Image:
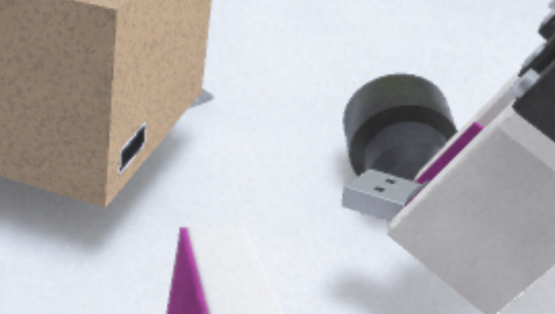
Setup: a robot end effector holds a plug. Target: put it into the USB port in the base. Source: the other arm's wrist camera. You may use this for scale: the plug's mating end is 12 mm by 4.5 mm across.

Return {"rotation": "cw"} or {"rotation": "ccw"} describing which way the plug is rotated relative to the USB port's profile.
{"rotation": "cw"}

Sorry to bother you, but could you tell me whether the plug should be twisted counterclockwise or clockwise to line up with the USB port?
Counterclockwise

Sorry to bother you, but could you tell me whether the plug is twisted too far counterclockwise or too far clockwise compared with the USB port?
Clockwise

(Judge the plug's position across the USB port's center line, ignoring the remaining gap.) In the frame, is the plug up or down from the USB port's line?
It's up from the line in the frame.

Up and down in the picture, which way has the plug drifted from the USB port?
Up

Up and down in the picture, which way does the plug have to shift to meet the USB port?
Down

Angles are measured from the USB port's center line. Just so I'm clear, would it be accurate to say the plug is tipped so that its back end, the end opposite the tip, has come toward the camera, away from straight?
Yes
